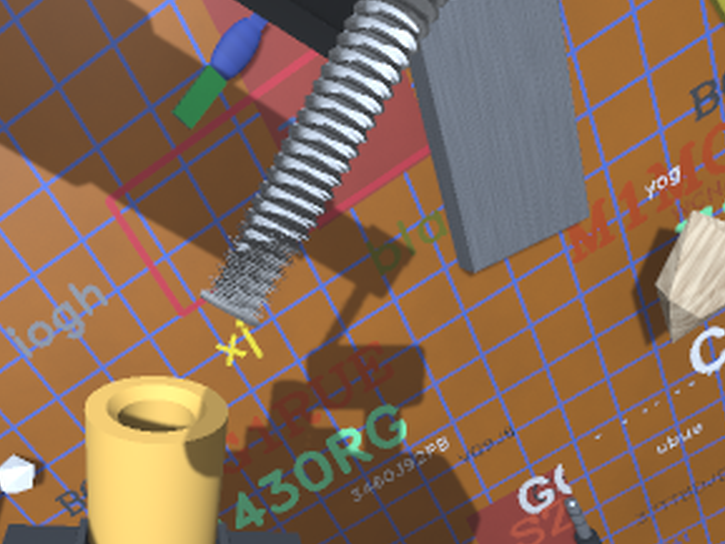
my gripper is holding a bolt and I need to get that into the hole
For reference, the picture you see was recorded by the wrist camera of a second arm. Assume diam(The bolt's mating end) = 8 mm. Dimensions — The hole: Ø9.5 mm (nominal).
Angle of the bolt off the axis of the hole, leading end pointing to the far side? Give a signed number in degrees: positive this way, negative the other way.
-15

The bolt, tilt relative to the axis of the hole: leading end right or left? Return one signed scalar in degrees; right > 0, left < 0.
-26
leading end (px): [228, 312]
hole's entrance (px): [156, 406]
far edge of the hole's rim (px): [159, 389]

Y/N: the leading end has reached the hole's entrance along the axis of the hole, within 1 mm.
no
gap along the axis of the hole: 12.5 mm
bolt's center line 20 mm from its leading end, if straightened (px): [245, 115]
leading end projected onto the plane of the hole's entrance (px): [220, 409]
